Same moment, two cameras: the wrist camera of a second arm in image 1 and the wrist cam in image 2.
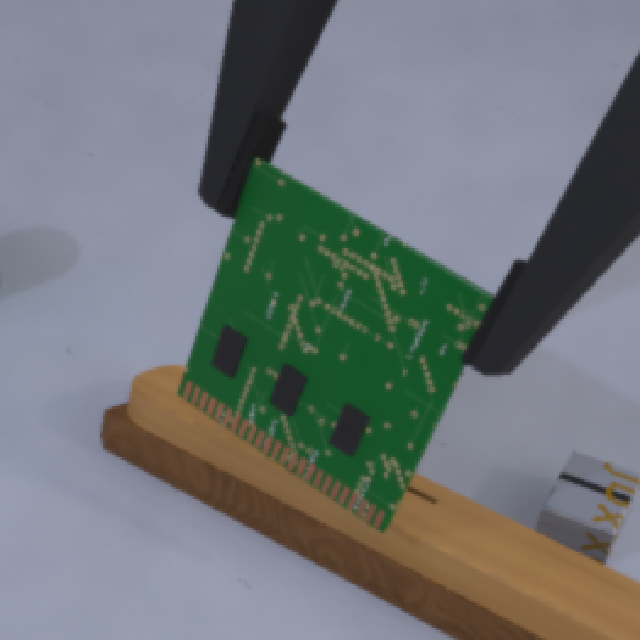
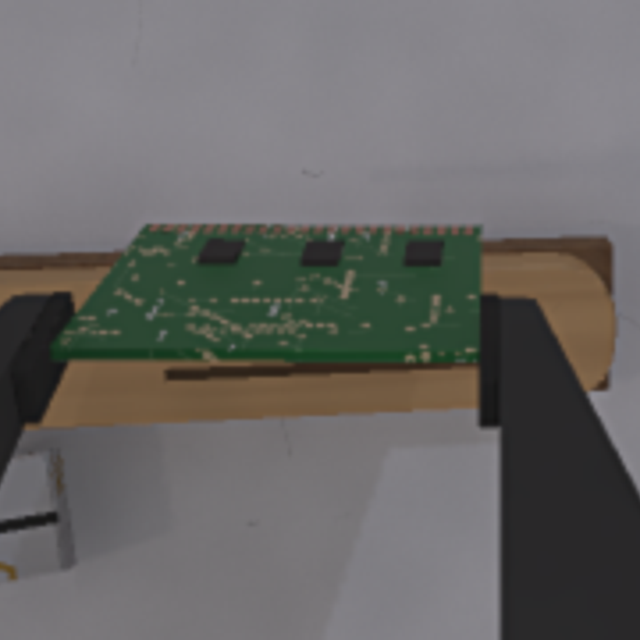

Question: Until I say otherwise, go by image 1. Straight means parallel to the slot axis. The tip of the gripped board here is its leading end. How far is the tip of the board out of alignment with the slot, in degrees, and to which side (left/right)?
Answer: 7.5 degrees, left

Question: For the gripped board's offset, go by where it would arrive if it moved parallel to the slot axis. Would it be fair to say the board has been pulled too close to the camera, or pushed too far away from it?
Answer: pulled

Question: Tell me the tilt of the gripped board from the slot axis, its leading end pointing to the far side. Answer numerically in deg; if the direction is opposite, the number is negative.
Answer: 1.7

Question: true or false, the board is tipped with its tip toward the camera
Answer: false
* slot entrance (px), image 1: x=332, y=450
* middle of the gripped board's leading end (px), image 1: x=278, y=461
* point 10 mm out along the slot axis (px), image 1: x=344, y=407
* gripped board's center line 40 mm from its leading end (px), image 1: x=356, y=265
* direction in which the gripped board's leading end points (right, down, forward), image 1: [-0.34, 0.75, 0.57]
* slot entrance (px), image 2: x=327, y=368
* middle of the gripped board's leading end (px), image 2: x=314, y=229
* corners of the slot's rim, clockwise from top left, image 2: x=164, y=369, x=485, y=355, x=485, y=367, x=165, y=381
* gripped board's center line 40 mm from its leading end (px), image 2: x=274, y=332
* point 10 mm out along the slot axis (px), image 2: x=329, y=392
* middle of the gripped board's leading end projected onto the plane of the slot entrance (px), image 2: x=314, y=219
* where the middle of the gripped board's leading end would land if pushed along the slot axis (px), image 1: x=272, y=486

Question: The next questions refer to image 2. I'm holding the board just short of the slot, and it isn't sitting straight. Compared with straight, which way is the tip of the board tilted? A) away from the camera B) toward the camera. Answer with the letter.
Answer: B

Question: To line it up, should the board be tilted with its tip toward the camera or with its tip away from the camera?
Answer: Tilt it 1.8° with its tip away from the camera.

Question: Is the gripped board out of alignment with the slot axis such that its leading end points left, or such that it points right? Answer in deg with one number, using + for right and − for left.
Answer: 7.4

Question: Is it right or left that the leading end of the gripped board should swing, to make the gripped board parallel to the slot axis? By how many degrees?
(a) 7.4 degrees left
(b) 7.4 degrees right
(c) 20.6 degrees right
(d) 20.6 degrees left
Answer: a
